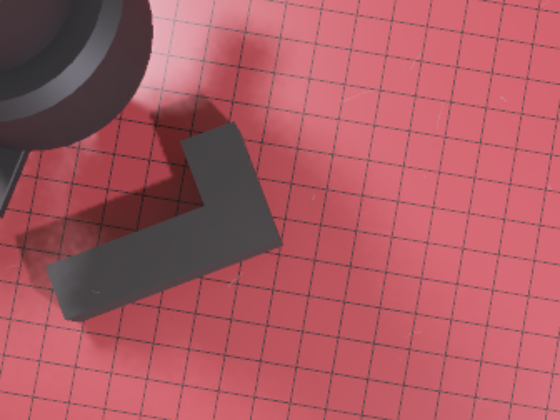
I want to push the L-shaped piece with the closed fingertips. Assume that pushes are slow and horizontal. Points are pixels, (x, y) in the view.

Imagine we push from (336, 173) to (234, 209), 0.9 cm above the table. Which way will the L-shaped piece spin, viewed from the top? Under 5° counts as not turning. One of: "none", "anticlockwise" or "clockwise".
none
